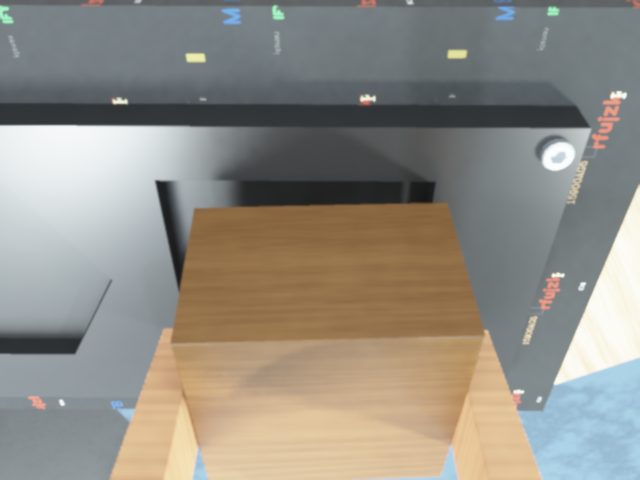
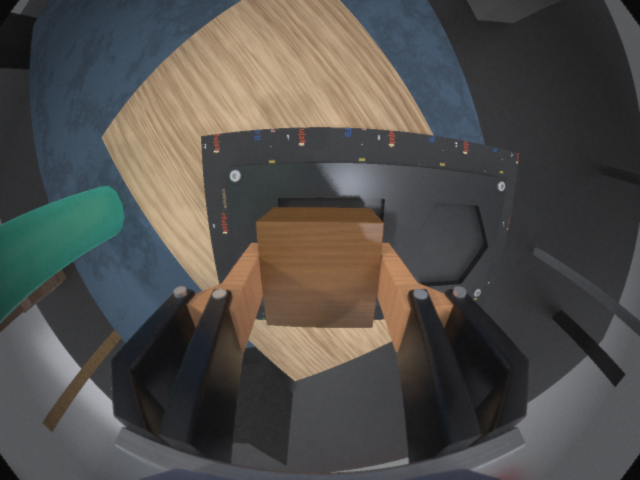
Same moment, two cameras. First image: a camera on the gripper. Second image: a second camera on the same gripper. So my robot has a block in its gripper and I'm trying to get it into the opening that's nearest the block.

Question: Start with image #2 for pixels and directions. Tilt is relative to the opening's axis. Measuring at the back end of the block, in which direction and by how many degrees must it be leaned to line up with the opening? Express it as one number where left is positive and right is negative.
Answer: -2.0°
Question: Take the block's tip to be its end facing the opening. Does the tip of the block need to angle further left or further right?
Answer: Further left
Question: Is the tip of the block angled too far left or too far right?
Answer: Too far right
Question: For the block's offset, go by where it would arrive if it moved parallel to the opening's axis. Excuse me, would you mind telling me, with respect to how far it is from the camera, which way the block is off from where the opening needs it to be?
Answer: Too far from the camera
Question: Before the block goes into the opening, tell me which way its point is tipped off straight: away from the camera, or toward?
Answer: Away
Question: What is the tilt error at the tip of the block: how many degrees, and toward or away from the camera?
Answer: 3.3° away from the camera
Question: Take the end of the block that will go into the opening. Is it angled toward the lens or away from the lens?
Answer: Away from the lens
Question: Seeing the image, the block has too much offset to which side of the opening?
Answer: The left
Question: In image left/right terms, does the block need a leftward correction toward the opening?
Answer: No
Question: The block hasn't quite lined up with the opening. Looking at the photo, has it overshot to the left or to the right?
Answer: It has overshot to the left.
